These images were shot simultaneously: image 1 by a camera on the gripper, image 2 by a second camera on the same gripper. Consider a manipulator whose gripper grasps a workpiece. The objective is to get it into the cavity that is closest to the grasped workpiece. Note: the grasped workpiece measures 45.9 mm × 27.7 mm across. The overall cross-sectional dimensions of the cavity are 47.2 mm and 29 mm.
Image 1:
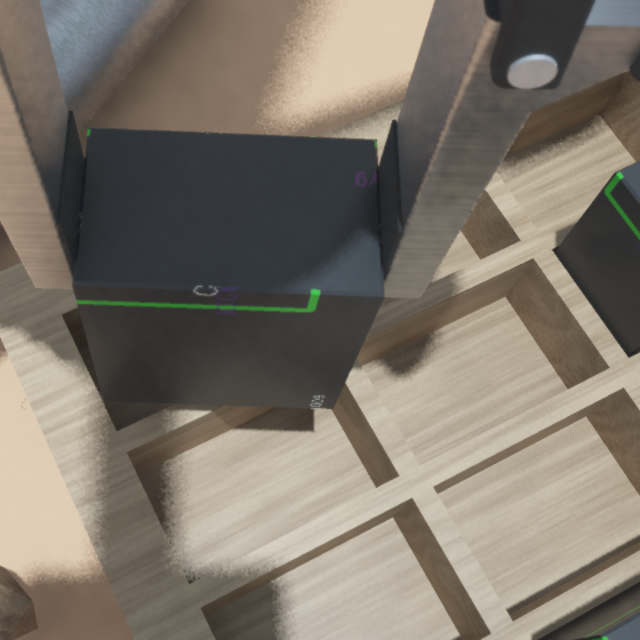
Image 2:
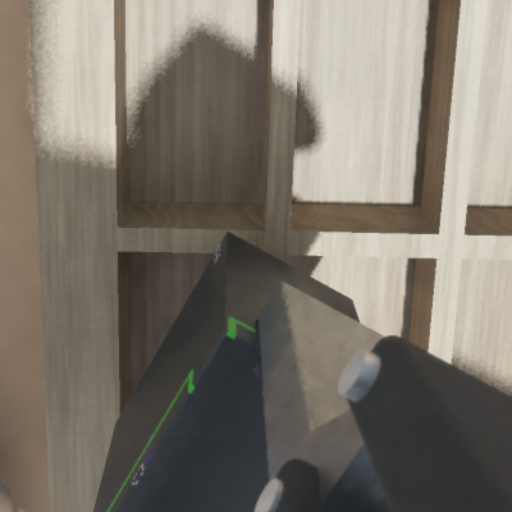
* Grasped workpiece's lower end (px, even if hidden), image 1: (220, 341)
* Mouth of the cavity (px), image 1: (189, 325)
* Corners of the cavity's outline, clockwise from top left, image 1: (61, 314), (255, 228), (318, 336), (116, 431)
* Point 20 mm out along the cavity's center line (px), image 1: (187, 286)
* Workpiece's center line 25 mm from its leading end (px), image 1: (224, 289)
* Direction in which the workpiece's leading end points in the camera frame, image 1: [-0.04, 0.39, 0.92]
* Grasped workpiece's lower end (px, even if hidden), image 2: (231, 361)
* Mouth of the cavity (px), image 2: (190, 363)
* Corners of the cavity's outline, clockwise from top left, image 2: (117, 251), (265, 254), (257, 466), (120, 464)
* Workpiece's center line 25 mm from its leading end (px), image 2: (231, 415)
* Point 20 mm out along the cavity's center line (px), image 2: (185, 406)
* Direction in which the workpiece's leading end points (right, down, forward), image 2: [0.00, -0.31, 0.95]
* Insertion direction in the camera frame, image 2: [0.00, -0.33, 0.94]
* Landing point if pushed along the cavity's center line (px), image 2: (231, 349)
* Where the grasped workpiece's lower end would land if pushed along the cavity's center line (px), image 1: (220, 352)

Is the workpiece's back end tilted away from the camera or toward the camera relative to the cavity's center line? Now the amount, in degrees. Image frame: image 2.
1 degree toward

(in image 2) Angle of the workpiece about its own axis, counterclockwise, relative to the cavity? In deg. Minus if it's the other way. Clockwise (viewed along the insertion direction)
-28

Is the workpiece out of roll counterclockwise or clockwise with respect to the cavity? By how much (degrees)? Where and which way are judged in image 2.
28 degrees clockwise

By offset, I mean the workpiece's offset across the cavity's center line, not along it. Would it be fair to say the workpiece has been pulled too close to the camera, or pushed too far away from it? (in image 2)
pulled

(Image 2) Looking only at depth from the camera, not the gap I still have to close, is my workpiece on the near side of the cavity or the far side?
It's on the near side.

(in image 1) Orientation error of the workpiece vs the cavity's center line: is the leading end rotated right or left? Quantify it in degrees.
1 degree left
